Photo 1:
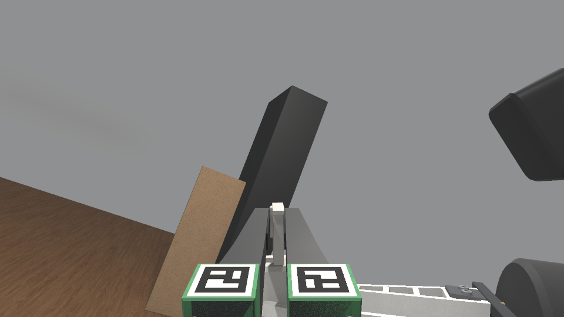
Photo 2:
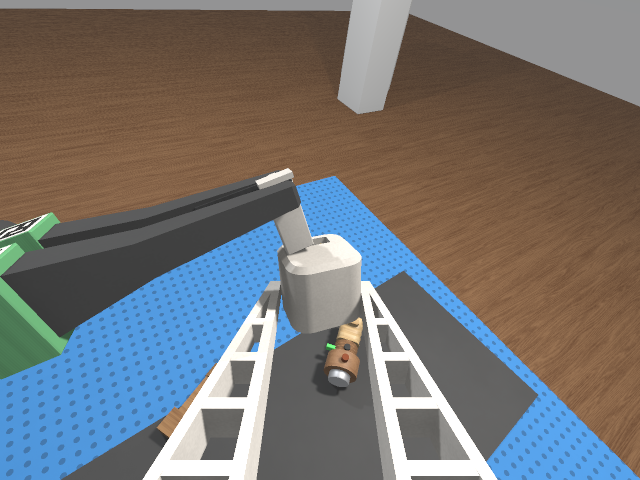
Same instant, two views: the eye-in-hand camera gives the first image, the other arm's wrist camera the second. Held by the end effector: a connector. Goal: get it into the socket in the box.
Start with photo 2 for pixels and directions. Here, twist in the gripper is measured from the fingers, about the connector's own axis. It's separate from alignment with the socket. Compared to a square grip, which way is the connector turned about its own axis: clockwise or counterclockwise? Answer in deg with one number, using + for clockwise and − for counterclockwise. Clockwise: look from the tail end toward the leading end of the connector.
-3

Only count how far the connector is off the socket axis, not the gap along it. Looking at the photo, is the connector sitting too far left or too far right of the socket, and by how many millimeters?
Too far left, 6.1 mm

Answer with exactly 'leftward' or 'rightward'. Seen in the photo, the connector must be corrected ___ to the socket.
rightward

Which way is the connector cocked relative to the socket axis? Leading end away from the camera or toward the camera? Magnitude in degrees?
away, 5°

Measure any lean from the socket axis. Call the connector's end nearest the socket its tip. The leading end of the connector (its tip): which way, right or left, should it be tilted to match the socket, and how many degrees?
Left, 14°

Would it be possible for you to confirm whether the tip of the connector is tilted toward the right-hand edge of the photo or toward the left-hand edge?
It is tilted toward the right-hand edge.

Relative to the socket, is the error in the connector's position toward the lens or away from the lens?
Toward the lens

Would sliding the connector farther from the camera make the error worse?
No
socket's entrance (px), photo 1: (268, 260)
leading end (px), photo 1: (278, 260)
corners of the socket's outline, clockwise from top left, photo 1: (262, 258), (273, 257), (273, 262), (262, 262)
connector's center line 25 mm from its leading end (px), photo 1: (278, 214)
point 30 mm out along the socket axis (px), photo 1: (266, 203)
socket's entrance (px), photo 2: (315, 241)
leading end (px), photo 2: (299, 247)
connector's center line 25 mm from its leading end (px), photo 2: (277, 186)
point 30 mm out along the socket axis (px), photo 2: (311, 166)
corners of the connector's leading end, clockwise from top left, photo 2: (285, 250), (310, 239), (314, 244), (288, 255)
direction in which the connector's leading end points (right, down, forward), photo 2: [0.27, 0.83, 0.49]
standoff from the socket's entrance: 1.4 mm
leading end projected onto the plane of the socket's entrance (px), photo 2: (299, 250)
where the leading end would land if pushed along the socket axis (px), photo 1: (278, 263)

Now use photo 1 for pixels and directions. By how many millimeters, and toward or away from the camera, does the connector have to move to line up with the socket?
7.8 mm away from the camera.

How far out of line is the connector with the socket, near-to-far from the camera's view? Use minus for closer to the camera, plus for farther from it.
-7.8 mm

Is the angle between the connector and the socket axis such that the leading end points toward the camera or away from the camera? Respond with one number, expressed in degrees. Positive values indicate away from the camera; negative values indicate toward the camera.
15

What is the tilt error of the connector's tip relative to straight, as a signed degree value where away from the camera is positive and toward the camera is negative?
+15°
